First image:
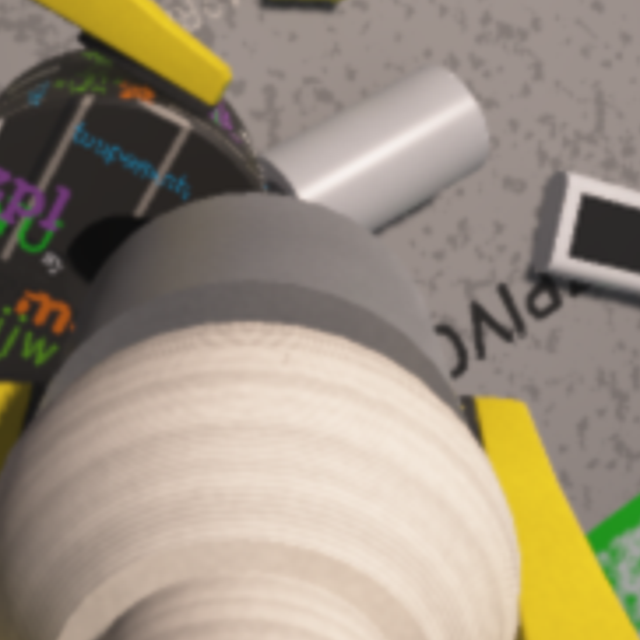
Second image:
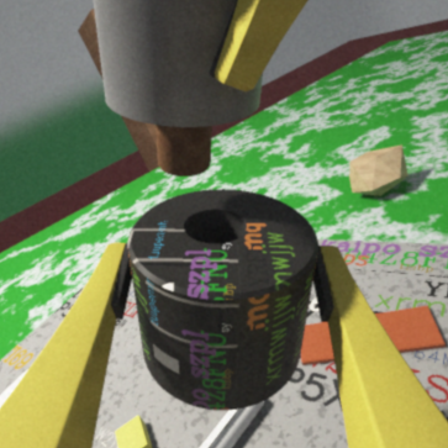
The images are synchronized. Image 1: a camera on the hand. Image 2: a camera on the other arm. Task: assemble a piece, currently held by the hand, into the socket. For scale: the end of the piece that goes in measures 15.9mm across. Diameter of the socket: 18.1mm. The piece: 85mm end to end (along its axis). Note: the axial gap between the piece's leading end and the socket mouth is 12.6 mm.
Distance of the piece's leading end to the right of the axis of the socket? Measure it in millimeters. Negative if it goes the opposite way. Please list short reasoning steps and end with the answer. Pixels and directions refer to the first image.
Tip at (255, 297), socket at (126, 274)
Gap along the axis ≈ 12.6 mm
Pushed straight in, it lands at (248, 264)
Its miss has a component of 122.4 px to the right
Scale that way ≈ 7.01 px/mm
Offset = 122.4 / 7.01 = 17.5 mm
So: 17.5
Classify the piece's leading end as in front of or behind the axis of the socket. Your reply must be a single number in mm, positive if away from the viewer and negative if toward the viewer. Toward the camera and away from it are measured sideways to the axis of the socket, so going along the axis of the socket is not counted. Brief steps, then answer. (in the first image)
The first image: tip at (255, 297), socket at (126, 274)
The second image: tip at (184, 164), socket at (215, 225)
Let g be the gap along the axis, d the offset away from the first image's camera, and s the offset to the right in the first image
s ≈ 17.5 mm
In the first image it looks 1.6 mm out along the axis: 0.36 g + 0.92 d - 0.15 s = 1.6
In the second image it looks 18.6 mm out along the axis: 0.84 g + 0.28 d + 0.46 s = 18.6
Solving: g = 12.7 mm, d = -0.4 mm
So: -0.4
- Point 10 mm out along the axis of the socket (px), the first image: (124, 301)
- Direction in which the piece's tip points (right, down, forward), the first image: [0.02, -0.38, 0.92]
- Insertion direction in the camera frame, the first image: [-0.07, -0.39, 0.92]
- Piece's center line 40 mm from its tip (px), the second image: (183, 18)
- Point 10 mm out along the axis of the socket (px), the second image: (215, 194)
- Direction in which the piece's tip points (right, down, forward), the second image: [-0.05, 0.82, 0.56]
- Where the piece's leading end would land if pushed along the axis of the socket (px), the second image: (186, 200)
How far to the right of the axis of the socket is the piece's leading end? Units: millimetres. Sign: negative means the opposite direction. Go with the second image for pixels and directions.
-8.7
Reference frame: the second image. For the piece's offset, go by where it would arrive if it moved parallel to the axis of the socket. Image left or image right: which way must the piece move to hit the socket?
Image right
